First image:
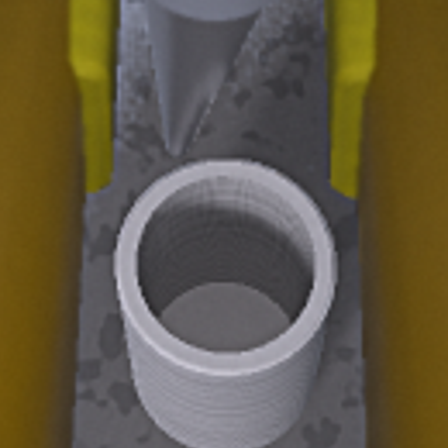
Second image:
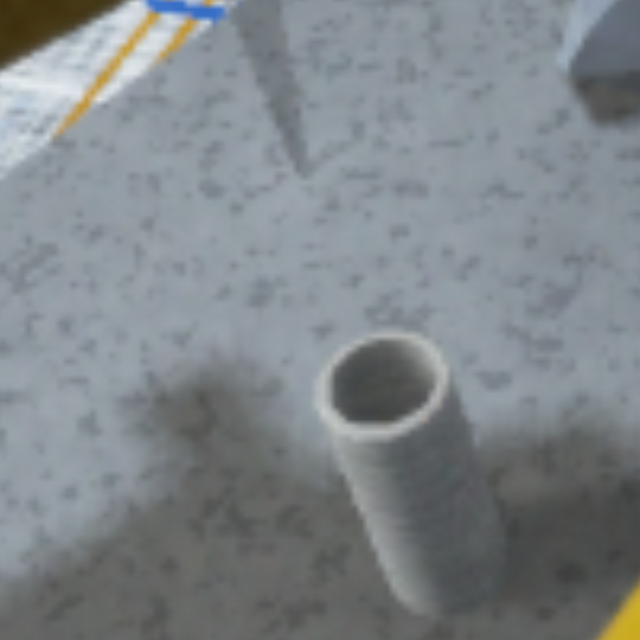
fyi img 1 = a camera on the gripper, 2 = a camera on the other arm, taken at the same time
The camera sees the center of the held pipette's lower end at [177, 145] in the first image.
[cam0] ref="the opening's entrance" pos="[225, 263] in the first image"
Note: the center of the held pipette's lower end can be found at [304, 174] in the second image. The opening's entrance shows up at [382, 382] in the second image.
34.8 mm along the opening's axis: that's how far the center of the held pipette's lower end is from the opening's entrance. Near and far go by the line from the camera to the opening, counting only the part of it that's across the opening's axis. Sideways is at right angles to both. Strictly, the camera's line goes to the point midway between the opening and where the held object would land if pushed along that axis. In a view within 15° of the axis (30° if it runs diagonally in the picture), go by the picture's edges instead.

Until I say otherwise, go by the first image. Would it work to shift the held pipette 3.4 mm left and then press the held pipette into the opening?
Not yet. That move goes the wrong way. Tilt the held pipette's upper end 3 degrees left, pivoting on its leading end. Move the held pipette 3.4 mm right. Then push it straight in.
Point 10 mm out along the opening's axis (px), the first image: [226, 234]
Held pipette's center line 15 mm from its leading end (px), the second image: [276, 83]
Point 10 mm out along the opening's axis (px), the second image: [364, 330]
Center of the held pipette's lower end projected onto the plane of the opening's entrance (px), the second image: [370, 366]
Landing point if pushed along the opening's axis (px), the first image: [183, 262]

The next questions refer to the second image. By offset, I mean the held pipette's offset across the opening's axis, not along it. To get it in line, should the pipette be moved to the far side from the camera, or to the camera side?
To the camera side, 3.3 mm.
